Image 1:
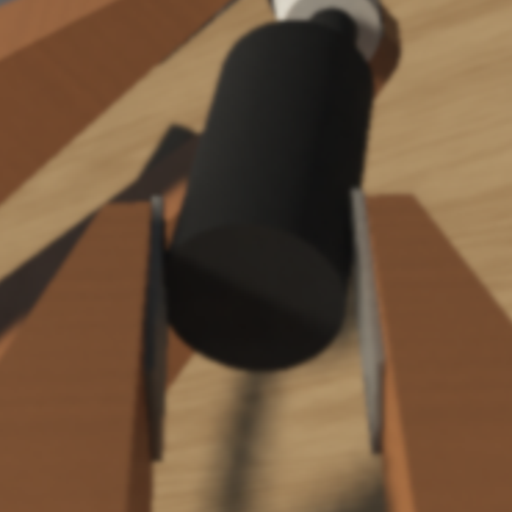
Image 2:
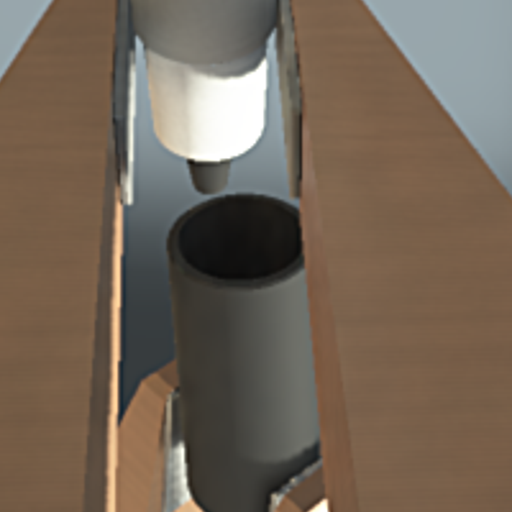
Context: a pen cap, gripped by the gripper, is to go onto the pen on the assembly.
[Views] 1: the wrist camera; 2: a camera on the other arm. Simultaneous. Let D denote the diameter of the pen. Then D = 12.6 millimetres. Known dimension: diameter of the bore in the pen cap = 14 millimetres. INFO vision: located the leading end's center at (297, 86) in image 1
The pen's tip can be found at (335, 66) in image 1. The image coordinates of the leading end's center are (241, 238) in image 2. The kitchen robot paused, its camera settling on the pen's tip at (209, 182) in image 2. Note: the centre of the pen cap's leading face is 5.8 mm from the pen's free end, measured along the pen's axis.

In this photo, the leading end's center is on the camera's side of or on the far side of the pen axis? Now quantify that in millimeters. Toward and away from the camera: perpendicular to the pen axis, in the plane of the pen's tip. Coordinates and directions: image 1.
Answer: camera's side, 1 mm

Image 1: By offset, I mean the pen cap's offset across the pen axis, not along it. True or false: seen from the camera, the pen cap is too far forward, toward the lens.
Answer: True

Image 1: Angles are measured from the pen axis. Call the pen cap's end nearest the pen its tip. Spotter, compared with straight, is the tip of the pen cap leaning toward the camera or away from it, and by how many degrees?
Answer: Toward the camera, 4.5°

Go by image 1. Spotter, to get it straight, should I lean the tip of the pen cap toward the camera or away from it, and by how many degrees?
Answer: Away from the camera, 4.5°

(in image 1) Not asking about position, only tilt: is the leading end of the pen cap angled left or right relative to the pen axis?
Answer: right
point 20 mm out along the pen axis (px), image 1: (347, 152)
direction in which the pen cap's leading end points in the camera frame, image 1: [0.12, -0.57, 0.81]
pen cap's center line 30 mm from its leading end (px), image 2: (252, 437)
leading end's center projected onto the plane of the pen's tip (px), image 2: (241, 201)
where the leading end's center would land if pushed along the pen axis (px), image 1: (294, 63)
